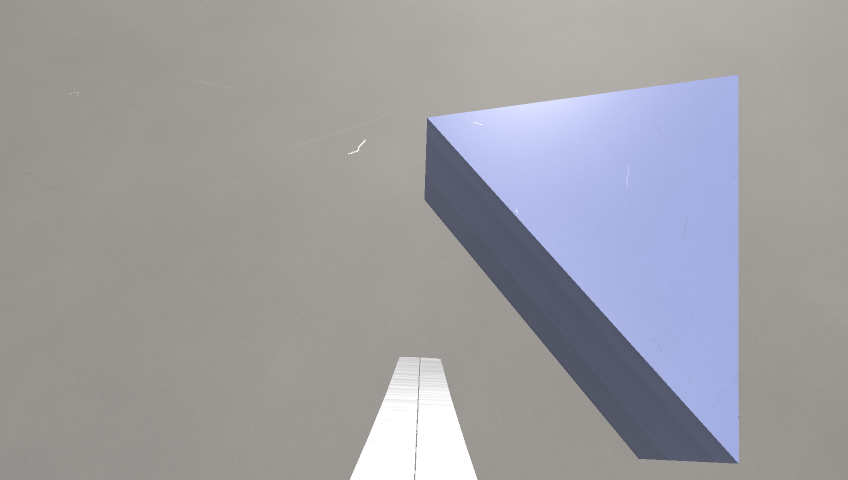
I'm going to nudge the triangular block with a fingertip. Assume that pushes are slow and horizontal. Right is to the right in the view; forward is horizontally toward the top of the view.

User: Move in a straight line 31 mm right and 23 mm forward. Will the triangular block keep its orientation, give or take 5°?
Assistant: Yes
